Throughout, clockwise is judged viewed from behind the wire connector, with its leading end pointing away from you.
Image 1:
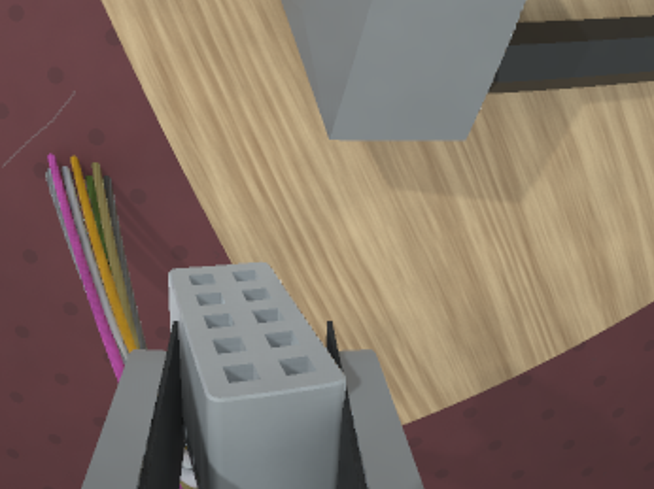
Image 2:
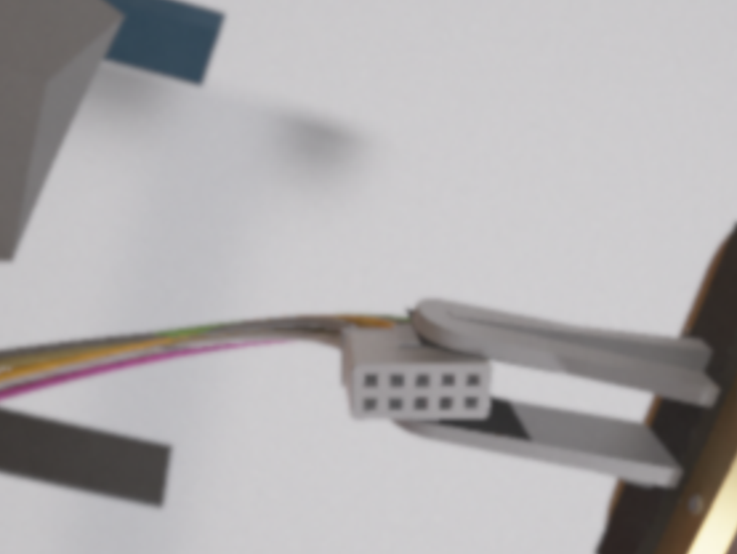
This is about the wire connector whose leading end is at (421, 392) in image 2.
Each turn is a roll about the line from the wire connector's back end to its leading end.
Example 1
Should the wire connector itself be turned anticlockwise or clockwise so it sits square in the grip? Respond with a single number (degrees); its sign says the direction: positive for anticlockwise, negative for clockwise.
13
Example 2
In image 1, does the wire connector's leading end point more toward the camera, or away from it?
toward
